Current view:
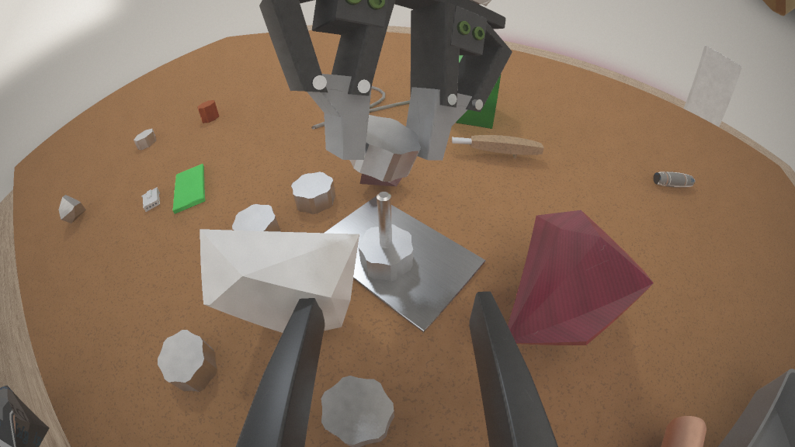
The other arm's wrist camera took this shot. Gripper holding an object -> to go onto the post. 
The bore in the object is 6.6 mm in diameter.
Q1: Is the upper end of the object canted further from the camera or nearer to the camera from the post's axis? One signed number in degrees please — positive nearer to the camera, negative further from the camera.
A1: 1
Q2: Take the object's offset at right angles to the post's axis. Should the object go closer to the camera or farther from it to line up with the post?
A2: Closer
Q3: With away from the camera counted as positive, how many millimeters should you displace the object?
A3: -4 mm
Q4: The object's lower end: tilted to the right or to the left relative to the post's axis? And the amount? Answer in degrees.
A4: Left, 19 degrees
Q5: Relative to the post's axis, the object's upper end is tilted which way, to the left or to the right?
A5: Right
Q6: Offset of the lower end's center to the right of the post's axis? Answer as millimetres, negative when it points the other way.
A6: -2
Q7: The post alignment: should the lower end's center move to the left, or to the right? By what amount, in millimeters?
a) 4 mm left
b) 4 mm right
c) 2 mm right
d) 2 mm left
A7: c
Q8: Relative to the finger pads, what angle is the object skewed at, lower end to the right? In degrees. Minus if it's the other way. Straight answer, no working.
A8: 0
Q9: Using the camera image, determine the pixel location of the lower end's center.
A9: (377, 160)
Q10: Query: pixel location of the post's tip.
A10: (383, 194)
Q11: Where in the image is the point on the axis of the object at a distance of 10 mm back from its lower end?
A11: (385, 140)
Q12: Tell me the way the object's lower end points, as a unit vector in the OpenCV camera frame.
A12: [-0.33, 0.66, 0.67]
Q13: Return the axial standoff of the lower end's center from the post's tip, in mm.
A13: 15 mm
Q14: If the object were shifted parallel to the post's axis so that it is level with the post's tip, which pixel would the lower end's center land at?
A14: (379, 188)
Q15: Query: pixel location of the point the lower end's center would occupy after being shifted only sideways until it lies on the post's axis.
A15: (382, 165)
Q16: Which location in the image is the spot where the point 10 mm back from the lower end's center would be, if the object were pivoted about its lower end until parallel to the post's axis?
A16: (376, 139)
